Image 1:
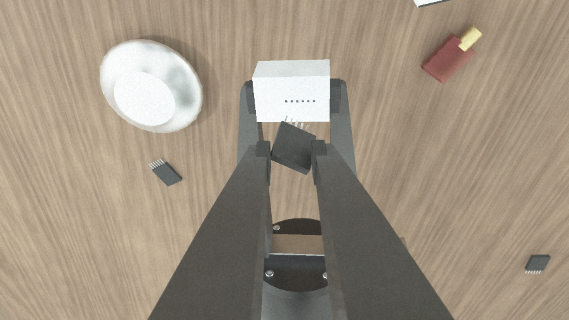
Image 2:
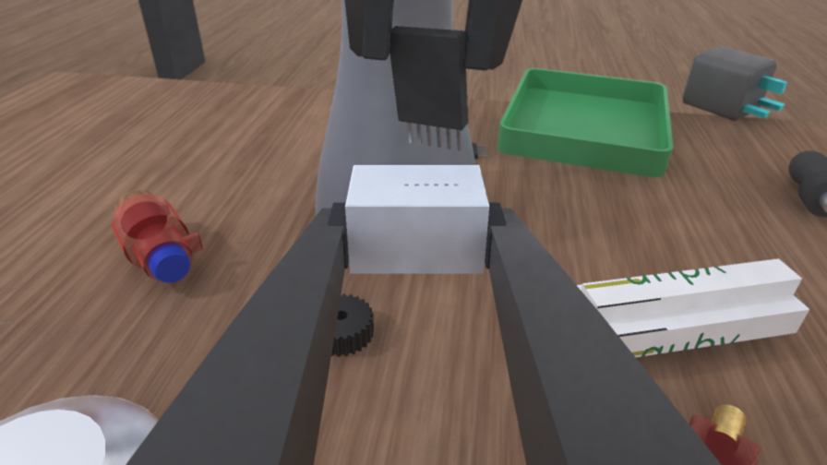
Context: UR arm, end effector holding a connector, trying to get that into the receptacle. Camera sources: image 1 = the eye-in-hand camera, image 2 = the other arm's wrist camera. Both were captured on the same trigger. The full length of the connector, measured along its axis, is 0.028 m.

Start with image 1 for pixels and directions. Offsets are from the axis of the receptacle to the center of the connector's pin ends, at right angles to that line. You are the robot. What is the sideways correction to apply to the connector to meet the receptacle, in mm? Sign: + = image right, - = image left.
-0.9 mm

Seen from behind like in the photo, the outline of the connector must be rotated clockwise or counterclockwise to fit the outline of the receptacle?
counterclockwise

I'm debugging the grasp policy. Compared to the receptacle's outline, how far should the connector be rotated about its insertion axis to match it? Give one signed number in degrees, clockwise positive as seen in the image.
-27°

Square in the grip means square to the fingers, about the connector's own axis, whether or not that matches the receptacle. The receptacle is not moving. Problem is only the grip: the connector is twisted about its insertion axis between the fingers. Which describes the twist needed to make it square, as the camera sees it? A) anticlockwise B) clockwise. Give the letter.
A

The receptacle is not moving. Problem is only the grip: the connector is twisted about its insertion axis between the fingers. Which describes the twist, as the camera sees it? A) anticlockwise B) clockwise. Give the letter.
B

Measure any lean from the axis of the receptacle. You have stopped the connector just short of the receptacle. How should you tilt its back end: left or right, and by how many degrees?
Right, 5°

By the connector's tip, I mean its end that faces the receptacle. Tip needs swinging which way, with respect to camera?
Away from the camera.

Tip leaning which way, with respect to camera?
Toward the camera.

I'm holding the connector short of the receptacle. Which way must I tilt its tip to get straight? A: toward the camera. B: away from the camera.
B

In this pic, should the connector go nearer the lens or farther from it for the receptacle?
Nearer

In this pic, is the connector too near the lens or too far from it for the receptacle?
Too far

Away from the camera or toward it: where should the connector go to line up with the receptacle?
Toward it
